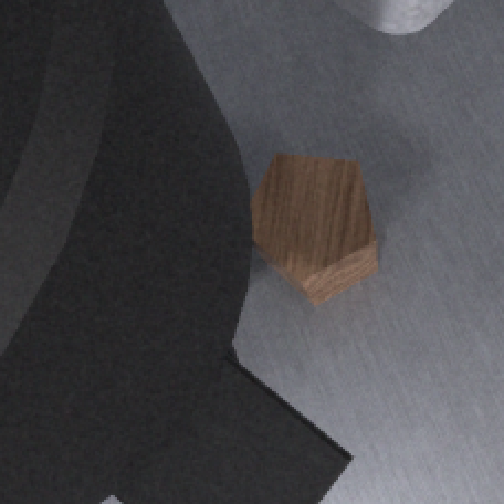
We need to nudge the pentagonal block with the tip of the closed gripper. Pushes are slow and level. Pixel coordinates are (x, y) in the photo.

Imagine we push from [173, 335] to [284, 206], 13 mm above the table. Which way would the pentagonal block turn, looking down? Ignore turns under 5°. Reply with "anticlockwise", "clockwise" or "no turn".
clockwise
